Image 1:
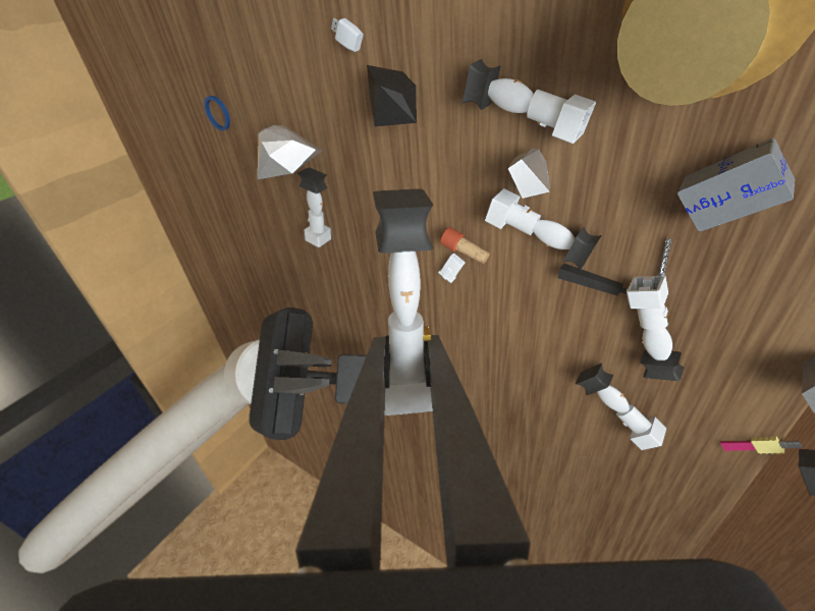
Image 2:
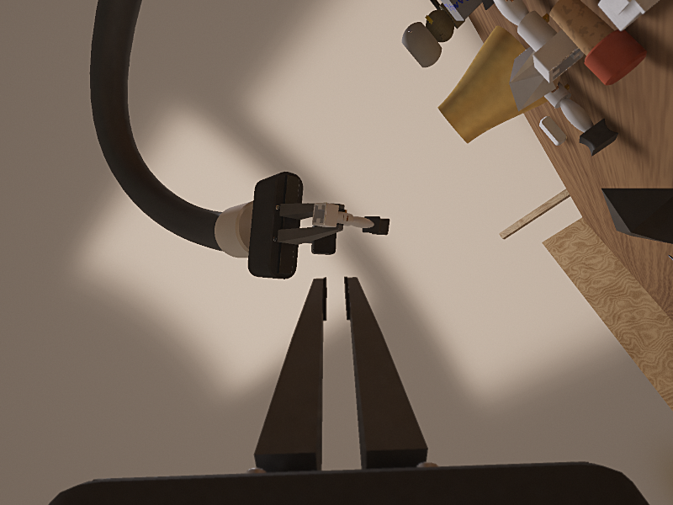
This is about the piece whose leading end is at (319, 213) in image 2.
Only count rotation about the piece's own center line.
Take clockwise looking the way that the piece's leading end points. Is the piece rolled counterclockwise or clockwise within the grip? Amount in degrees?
counterclockwise, 5°
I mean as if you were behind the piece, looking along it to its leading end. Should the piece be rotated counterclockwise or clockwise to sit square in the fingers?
clockwise
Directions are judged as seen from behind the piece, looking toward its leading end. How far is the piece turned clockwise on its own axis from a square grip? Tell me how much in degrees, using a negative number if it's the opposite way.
-5
